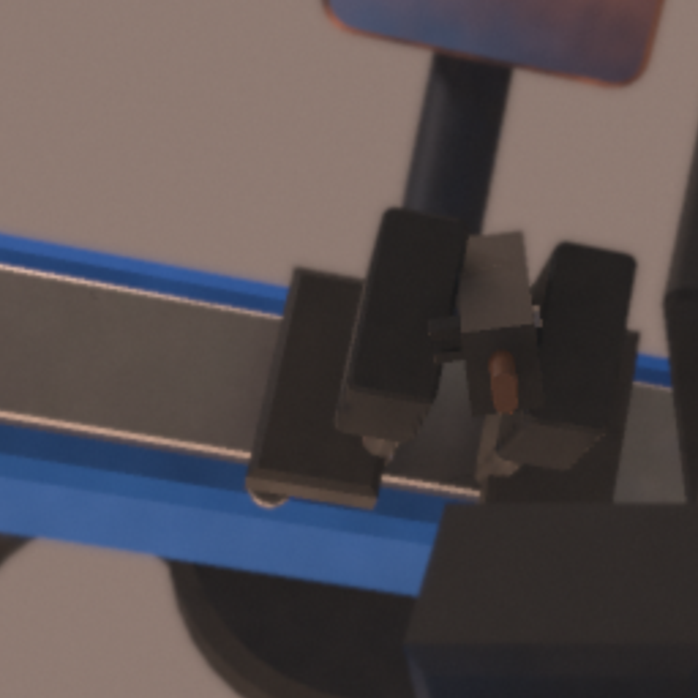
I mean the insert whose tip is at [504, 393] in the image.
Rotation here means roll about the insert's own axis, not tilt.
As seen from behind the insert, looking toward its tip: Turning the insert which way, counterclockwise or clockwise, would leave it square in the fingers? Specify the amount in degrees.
counterclockwise, 19 degrees
